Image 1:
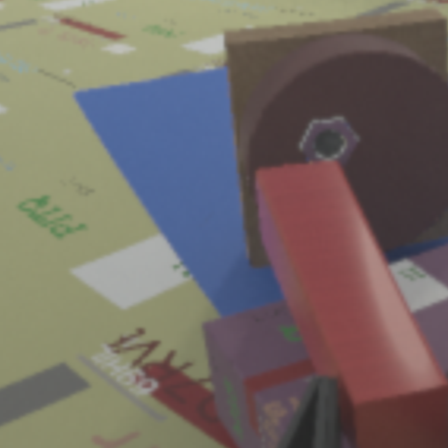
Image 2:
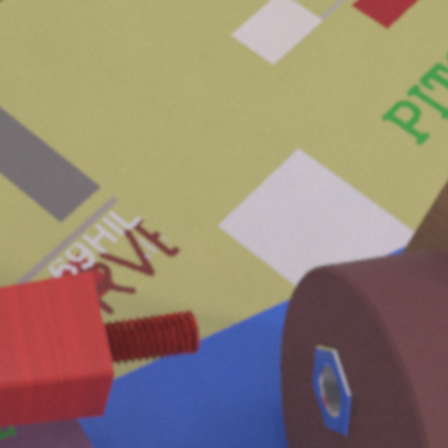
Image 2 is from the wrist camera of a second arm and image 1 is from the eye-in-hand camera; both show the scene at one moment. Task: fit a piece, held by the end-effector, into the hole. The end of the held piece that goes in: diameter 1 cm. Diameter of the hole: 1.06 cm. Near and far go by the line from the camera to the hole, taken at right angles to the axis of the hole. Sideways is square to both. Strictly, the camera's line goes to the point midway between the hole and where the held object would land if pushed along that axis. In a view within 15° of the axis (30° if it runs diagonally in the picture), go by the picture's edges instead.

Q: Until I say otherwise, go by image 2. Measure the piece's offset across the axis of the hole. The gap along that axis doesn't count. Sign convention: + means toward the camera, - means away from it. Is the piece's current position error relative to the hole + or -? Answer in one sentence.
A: The error is -.

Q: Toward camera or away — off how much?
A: 5.3 mm away from the camera.

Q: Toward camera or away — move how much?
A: 5.3 mm toward the camera.

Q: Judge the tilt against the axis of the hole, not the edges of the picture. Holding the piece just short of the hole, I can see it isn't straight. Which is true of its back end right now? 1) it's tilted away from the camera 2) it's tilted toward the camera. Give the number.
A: 2

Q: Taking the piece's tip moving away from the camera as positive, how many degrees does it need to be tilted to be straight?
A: -3°

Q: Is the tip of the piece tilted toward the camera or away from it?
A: away

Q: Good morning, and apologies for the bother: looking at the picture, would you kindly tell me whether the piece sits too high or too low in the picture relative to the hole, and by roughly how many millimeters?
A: Too high, by 17.3 mm

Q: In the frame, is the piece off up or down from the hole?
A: up

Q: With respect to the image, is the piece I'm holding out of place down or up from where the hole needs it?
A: up
